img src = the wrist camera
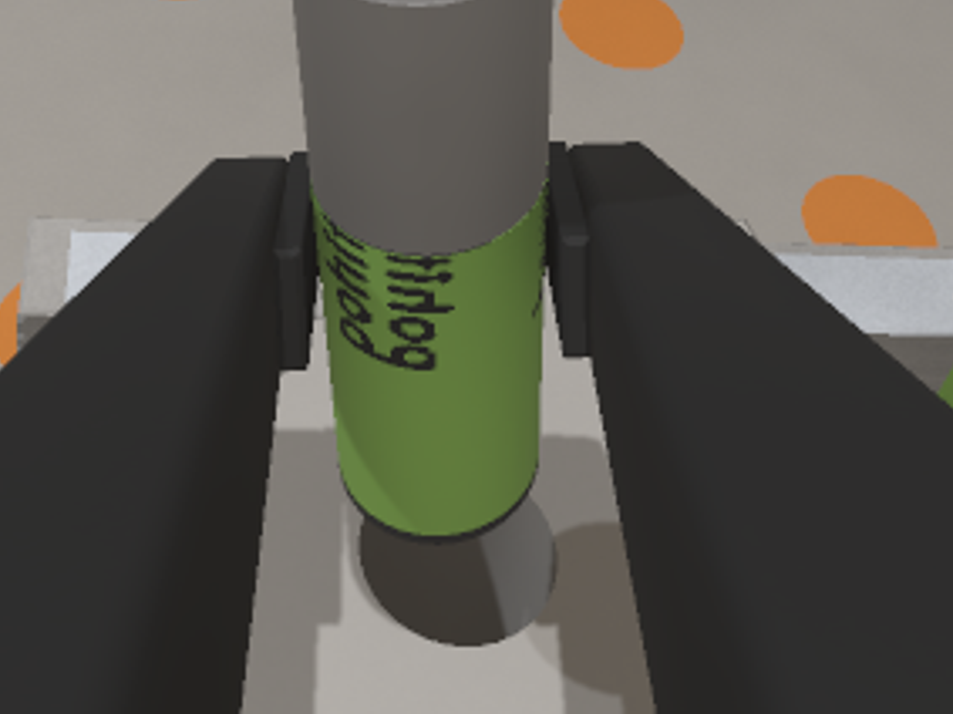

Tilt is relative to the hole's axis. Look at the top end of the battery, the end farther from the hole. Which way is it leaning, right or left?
Left
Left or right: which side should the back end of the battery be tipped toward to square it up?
Right
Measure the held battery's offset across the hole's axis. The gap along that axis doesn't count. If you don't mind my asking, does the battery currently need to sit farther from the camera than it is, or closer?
farther
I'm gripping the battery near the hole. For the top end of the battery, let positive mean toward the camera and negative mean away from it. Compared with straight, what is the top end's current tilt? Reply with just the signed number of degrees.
4
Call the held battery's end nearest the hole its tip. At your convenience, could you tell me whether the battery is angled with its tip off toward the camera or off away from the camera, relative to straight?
Away
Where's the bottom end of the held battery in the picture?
(439, 454)
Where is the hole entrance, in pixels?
(458, 549)
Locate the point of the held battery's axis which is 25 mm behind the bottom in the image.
(433, 282)
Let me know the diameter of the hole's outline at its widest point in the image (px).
203
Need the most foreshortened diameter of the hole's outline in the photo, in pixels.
180
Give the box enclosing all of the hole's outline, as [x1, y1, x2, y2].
[358, 461, 557, 646]
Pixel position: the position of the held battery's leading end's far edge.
(464, 372)
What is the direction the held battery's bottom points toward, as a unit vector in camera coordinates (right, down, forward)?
[0.00, 0.77, 0.64]
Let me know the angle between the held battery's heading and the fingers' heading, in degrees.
63
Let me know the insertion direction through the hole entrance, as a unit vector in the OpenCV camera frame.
[-0.19, 0.77, 0.61]
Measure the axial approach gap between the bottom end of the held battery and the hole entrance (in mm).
25.9
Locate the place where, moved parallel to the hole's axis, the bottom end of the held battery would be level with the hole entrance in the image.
(396, 601)
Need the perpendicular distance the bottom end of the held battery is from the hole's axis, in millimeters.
9.0
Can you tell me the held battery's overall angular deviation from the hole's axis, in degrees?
11
